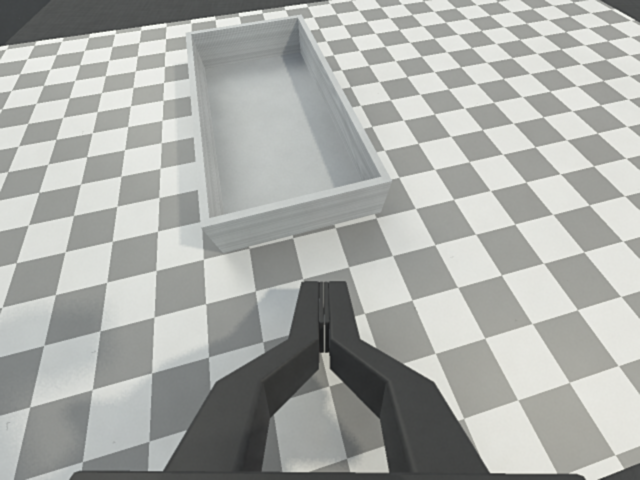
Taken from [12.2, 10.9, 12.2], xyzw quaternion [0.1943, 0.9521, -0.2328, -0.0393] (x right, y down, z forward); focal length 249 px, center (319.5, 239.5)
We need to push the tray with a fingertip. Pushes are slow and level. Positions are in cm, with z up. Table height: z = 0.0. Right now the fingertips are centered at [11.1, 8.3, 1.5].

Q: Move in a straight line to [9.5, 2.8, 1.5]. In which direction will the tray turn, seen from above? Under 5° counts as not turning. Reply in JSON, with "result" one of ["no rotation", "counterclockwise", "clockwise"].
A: {"result": "no rotation"}
